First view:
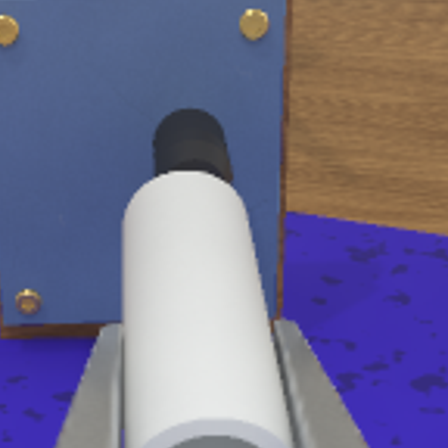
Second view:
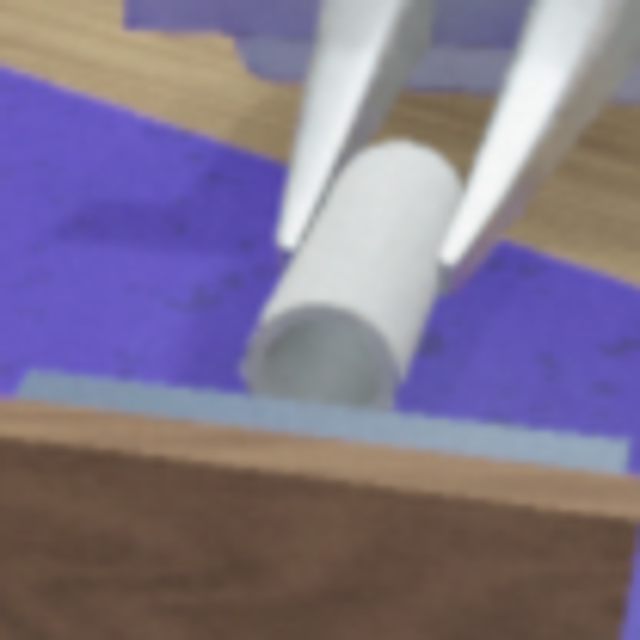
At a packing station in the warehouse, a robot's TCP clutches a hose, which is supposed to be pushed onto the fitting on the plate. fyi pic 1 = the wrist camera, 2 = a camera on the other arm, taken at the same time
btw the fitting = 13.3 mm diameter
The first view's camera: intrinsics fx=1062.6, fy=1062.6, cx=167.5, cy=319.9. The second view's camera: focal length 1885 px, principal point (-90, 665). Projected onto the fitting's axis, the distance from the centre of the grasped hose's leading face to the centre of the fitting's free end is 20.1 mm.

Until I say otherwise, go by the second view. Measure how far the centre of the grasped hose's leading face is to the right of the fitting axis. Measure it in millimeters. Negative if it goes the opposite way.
1.4
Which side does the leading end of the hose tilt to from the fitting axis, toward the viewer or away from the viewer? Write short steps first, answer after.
Leading end at (319, 374)
50 mm back along its center line: (391, 221)
If it were straight, that would be at (400, 181)
The difference has a component of 39.2 px away from the viewer
At about 6.84 px/mm, that's 39.2 / 6.84 = 5.7 mm
Its tail end leans asin(5.7 / 50) = 7° that way, so its leading end points toward the viewer
So: toward
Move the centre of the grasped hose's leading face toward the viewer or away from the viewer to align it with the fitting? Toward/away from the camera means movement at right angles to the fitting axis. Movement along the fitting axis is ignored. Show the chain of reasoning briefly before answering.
The second view: leading end at (319, 374), fitting at (260, 482)
The first view: leading end at (185, 226), fitting at (194, 189)
Let g be the gap along the axis, d the offset away from the second view's camera, and s the offset to the right in the second view
s ≈ 1.4 mm
In the second view it looks 14.0 mm out along the axis: 0.6 g - 0.8 d = 14.0
In the first view it looks 5.0 mm out along the axis: 0.35 g + 0.92 d + 0.19 s = 5.0
Solving: g = 20.0 mm, d = -2.5 mm
So: away
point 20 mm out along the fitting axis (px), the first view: (199, 238)
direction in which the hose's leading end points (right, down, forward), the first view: [-0.04, -0.56, 0.83]
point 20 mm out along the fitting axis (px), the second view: (301, 387)
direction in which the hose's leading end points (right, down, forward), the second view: [-0.36, 0.54, -0.76]
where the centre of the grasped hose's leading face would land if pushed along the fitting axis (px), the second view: (279, 470)
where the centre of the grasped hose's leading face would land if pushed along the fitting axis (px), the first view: (181, 178)
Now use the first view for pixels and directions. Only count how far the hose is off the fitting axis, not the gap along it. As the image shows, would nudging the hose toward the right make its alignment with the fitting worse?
No
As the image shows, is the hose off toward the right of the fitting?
No
